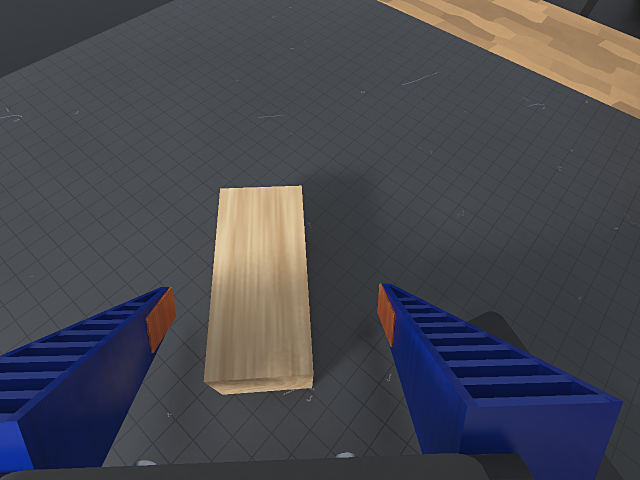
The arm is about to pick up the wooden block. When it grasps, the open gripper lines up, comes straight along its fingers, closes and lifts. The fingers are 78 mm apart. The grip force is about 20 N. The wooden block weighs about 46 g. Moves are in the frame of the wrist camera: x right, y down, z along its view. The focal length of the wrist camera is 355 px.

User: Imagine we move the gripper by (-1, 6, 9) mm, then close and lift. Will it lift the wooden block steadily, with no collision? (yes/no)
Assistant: yes

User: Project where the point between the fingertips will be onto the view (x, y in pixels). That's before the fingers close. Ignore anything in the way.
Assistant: (277, 311)

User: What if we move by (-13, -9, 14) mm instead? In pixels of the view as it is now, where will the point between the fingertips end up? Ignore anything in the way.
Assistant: (251, 272)

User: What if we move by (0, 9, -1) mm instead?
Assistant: (277, 325)

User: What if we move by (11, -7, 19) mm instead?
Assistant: (308, 275)
